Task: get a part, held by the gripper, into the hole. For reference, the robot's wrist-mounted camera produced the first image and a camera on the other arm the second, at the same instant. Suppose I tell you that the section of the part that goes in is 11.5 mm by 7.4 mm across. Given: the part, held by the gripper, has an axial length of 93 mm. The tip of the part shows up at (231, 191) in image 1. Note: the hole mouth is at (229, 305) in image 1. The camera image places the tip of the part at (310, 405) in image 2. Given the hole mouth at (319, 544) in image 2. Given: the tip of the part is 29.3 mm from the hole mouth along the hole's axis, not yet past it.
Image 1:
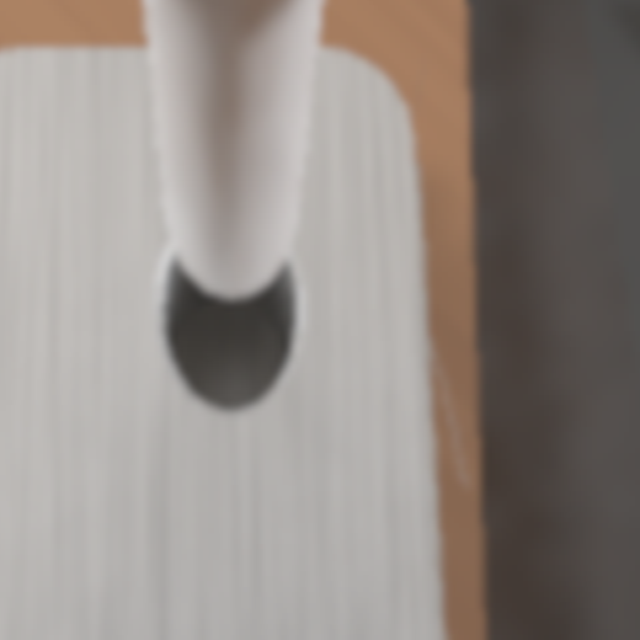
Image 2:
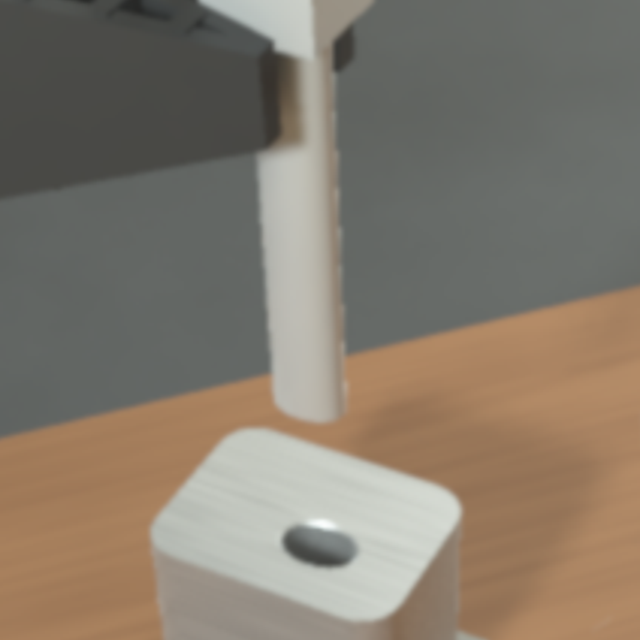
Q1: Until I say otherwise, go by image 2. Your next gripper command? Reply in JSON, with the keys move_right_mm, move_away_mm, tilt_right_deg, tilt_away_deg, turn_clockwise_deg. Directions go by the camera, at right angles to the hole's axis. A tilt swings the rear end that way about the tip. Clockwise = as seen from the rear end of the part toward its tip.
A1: {"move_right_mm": 0.4, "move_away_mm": -0.2, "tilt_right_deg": 0, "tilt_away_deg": 0, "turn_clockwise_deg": 0}
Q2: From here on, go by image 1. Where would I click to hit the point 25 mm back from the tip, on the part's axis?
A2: (232, 43)
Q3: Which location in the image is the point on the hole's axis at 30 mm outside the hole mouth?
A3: (230, 180)
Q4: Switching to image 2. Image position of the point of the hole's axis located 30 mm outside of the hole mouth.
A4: (312, 402)
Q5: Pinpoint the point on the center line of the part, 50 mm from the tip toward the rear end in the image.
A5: (294, 119)
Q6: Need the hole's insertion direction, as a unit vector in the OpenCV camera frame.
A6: [-0.05, 0.73, 0.69]
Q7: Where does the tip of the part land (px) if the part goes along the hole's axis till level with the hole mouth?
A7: (316, 543)
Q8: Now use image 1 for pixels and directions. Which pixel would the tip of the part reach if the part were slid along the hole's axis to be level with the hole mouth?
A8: (230, 312)
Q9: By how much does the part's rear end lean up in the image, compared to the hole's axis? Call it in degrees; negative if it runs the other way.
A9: -0.4
